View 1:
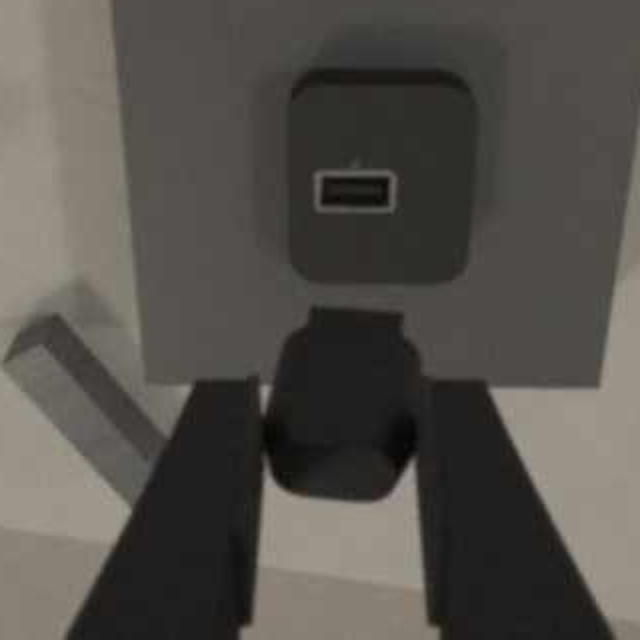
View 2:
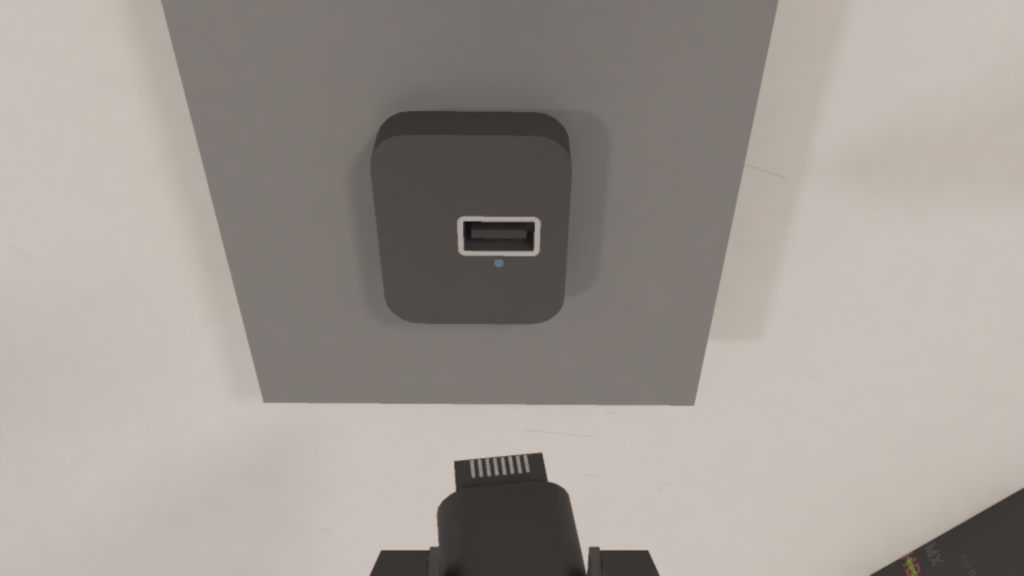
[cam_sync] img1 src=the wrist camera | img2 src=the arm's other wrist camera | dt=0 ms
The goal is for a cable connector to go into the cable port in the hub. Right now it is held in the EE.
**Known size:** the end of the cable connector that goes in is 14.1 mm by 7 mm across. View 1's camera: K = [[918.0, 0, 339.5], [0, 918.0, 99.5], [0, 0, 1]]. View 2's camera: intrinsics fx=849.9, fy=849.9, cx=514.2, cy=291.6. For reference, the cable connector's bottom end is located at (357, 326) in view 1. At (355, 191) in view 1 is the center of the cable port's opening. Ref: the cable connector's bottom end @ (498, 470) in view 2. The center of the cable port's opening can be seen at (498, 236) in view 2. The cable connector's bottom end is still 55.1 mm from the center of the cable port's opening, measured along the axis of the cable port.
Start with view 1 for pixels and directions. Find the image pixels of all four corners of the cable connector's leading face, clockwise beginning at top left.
(311, 304), (403, 311), (402, 348), (311, 340)
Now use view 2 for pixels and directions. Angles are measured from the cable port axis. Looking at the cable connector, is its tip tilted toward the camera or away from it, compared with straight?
away
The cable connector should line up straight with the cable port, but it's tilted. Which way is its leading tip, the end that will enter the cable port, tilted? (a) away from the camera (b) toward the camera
a
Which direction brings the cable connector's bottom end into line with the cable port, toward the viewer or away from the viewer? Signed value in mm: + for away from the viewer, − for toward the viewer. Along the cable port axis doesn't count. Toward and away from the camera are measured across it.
-6.7
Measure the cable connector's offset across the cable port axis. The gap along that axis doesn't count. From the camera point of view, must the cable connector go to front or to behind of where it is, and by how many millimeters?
To front, 6.7 mm
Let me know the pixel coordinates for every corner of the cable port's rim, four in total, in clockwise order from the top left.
(462, 220), (535, 221), (534, 251), (463, 251)
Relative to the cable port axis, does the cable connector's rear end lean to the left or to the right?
right
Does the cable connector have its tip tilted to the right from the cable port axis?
no
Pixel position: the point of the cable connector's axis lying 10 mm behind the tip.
(505, 521)
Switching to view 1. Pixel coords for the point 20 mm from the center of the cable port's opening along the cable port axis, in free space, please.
(356, 242)
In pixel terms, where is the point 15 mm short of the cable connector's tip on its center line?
(345, 395)
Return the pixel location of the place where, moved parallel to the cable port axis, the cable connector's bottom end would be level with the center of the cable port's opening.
(352, 163)
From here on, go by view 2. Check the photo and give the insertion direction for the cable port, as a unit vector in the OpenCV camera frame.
[0.00, -0.63, 0.77]
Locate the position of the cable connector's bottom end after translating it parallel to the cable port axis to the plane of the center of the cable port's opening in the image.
(502, 262)
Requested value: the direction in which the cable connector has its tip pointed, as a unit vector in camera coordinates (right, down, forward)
[-0.12, -0.60, 0.79]
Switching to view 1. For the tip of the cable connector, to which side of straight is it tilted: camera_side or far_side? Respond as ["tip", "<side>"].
["tip", "camera_side"]
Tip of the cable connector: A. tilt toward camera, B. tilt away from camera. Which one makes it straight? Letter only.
B
